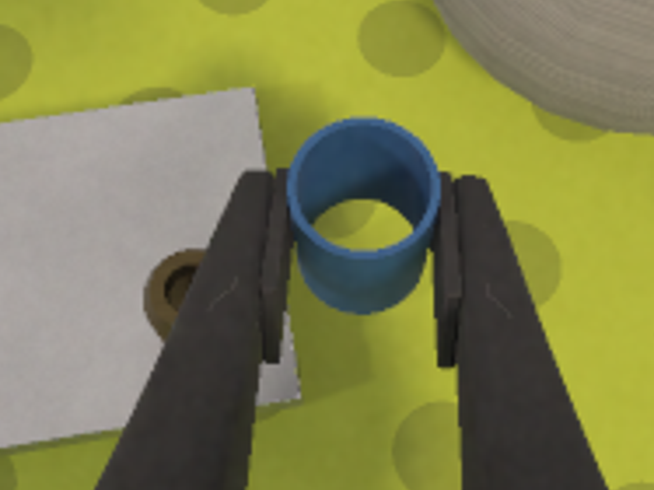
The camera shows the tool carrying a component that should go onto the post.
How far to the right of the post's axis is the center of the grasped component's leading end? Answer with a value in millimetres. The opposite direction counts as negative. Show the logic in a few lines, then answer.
Lower end at (361, 252), post at (190, 288)
Gap along the axis ≈ 12.9 mm
Pushed straight on, it lands at (361, 278)
Its miss has a component of 169.0 px to the right
Scale that way ≈ 6.14 px/mm
Offset = 169.0 / 6.14 = 27.5 mm
Answer: 27.5
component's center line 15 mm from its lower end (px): (362, 217)
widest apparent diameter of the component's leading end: 129 px
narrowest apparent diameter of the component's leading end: 121 px
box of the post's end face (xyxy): [149, 250, 230, 328]
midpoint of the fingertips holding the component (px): (363, 205)
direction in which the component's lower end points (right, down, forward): [-0.01, 0.34, 0.94]
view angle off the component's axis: 19 degrees
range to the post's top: 16.9 cm
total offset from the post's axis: 28.0 mm
